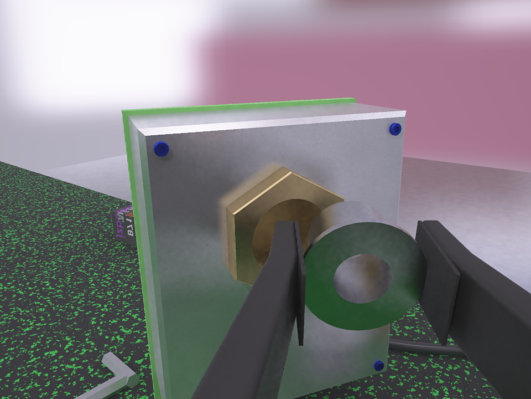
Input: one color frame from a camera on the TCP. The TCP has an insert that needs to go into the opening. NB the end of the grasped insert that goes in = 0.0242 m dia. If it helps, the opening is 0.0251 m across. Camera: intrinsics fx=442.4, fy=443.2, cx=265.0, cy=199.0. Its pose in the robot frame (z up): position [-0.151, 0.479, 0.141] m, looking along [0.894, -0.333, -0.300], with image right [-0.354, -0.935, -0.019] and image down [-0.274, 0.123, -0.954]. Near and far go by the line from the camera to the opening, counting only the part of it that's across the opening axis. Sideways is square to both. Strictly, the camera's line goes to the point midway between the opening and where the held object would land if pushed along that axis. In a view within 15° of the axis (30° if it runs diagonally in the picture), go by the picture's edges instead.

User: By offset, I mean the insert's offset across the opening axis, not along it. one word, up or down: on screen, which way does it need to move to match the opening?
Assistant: down
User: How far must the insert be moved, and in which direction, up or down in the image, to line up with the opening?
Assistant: 10.5 mm down
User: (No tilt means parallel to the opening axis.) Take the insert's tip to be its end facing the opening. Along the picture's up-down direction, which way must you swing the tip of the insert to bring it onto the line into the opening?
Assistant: Downward
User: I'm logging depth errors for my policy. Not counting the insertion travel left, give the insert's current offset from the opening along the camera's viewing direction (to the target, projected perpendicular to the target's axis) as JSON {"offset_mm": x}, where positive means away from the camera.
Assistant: {"offset_mm": 11.7}
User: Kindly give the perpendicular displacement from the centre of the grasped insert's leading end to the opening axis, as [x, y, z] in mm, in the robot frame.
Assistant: [0.0, 15.7, -0.1]
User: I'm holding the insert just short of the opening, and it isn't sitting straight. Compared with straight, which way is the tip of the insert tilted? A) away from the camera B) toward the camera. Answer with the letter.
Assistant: A
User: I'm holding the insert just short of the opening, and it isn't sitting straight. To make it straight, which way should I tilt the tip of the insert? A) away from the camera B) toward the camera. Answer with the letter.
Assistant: B
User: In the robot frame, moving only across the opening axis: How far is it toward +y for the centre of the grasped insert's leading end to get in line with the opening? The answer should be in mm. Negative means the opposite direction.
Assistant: 15.7
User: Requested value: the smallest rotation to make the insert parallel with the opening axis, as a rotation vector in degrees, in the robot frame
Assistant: [0, 6, 21]
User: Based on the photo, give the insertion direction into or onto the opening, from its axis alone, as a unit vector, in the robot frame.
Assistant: [1.00, 0.00, 0.00]
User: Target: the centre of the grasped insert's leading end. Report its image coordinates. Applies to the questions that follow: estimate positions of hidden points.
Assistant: [347, 237]
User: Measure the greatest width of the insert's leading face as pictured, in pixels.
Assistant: 81 px
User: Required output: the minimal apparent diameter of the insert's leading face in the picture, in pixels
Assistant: 70 px
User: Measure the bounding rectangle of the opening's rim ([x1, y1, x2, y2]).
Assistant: [252, 198, 328, 276]
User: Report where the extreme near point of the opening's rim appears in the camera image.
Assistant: [261, 217]
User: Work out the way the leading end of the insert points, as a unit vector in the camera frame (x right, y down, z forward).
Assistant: [0.00, -0.40, 0.92]
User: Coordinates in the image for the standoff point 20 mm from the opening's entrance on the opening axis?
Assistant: [322, 265]
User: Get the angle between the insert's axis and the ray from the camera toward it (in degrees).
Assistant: 30°
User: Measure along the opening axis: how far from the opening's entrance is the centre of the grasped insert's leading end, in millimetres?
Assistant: 6.3 mm
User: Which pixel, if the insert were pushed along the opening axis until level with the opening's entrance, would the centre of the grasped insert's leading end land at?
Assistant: [337, 230]
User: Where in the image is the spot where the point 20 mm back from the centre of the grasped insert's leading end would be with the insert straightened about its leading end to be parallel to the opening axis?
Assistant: [387, 264]
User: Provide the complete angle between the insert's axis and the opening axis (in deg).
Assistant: 22°
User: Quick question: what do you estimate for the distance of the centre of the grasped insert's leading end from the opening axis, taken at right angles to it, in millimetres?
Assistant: 15.7 mm
